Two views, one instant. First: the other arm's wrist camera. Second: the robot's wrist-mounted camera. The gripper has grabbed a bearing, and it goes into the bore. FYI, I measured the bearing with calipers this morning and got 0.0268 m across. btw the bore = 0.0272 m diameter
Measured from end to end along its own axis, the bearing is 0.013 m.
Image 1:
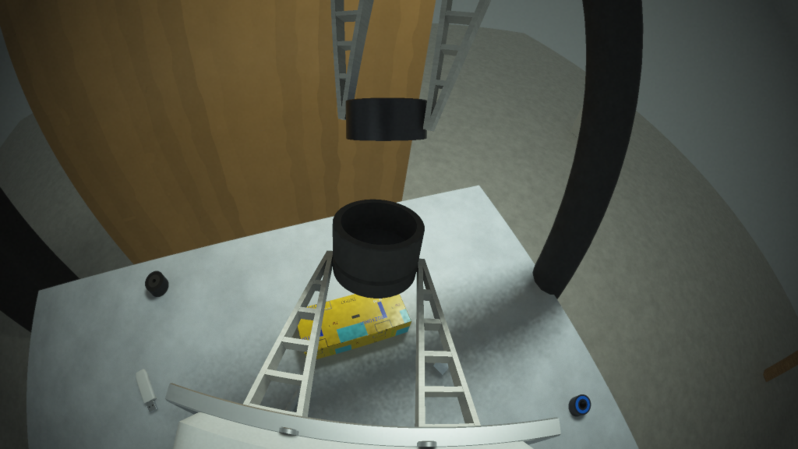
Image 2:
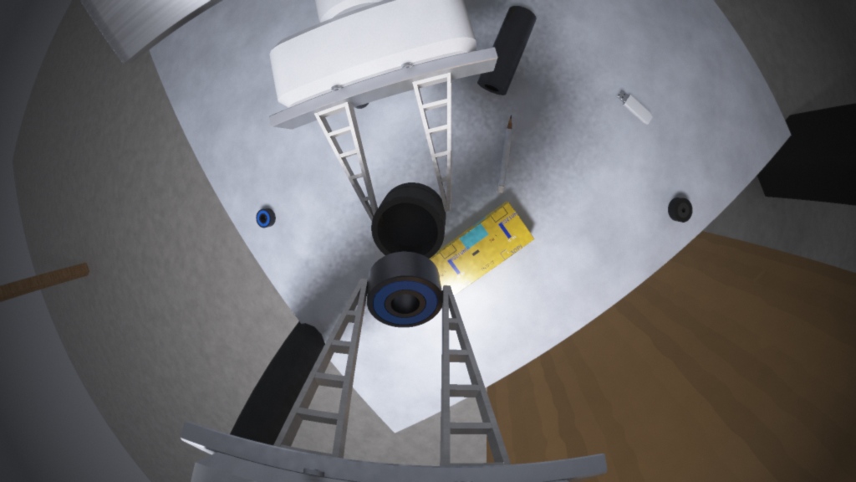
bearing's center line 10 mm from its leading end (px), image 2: (404, 298)
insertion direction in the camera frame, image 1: [-0.12, 0.83, 0.55]
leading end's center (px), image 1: (386, 137)
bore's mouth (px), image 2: (407, 231)
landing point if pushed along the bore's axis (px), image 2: (412, 245)
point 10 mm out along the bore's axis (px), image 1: (381, 197)
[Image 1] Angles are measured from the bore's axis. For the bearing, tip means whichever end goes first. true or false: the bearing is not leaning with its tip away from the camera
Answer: true
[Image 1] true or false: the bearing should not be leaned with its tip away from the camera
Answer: false
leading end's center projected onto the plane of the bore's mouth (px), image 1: (378, 211)
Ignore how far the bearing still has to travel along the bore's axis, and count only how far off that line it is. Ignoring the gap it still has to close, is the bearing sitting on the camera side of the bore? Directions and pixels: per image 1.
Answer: No
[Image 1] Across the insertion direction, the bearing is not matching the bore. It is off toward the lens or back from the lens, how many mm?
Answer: Back from the lens, 7.1 mm.
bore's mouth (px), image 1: (379, 221)
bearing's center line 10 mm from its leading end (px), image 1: (386, 107)
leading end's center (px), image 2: (403, 279)
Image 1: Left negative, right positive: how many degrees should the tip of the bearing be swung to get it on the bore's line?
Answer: -6°
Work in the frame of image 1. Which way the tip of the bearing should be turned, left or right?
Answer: It should be turned to the left.
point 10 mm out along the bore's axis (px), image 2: (404, 241)
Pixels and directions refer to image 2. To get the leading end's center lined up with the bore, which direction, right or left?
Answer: left
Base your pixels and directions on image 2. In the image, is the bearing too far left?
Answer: No
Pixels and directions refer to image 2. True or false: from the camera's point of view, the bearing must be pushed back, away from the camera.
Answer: False
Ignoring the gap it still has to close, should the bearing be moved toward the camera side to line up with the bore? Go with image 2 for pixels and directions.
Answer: Yes
